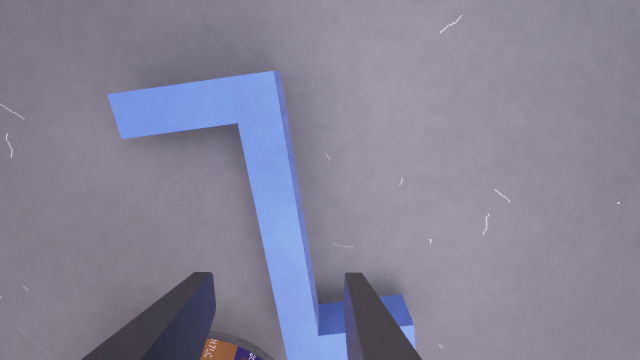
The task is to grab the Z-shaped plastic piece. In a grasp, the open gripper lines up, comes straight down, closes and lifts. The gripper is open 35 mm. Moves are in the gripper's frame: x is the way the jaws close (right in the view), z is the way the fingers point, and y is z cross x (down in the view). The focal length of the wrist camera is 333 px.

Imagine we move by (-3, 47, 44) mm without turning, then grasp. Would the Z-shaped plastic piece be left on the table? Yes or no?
Yes

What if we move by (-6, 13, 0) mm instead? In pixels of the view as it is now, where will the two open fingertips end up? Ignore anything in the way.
(198, 328) and (322, 328)
